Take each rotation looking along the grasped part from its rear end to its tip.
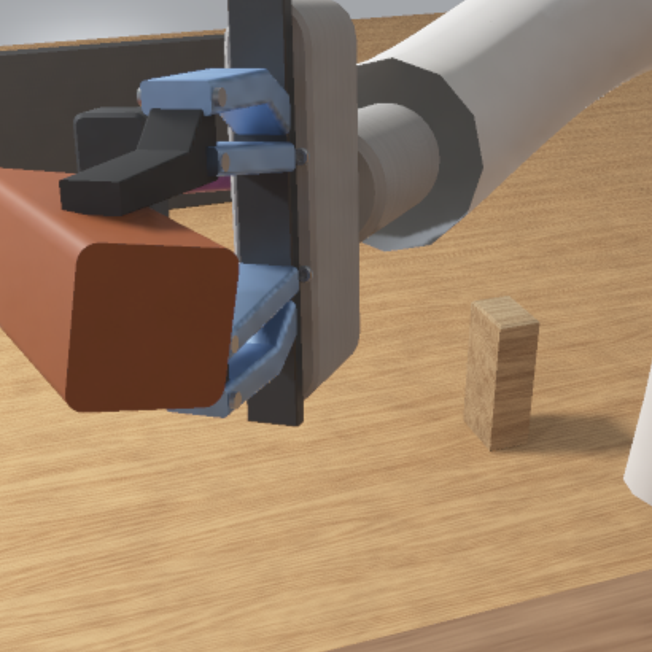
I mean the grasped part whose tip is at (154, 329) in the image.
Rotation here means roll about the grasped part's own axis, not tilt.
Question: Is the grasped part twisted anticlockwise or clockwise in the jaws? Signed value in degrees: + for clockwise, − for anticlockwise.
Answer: -10
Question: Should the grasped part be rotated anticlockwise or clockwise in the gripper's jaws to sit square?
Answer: Clockwise
